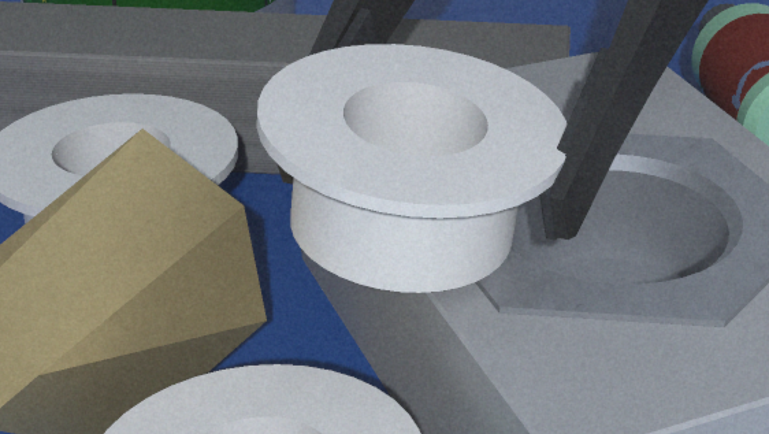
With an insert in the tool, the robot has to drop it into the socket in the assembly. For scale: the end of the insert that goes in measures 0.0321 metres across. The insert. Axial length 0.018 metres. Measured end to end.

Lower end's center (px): (402,225)
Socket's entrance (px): (616,214)
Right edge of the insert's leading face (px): (512,239)
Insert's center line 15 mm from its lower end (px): (413,137)
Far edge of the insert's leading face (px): (410,167)
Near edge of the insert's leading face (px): (392,291)
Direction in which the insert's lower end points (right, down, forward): [-0.16, 0.85, 0.50]
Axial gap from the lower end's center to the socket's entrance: 2 mm
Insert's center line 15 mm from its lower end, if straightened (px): (401,133)
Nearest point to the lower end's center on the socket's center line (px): (617,201)
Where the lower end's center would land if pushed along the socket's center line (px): (402,238)

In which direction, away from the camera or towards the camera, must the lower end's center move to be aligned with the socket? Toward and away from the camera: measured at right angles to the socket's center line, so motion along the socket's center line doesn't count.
Away

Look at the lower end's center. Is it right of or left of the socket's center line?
Left

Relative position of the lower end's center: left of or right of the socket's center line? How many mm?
Left, 32 mm

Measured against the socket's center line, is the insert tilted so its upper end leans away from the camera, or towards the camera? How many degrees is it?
Towards, 2.5°

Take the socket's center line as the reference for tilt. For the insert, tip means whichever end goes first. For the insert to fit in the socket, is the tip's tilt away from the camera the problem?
Yes

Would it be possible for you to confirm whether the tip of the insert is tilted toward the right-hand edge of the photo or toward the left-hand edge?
It is tilted toward the left-hand edge.

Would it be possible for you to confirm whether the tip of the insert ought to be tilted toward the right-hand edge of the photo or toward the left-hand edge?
It ought to be tilted toward the right-hand edge.
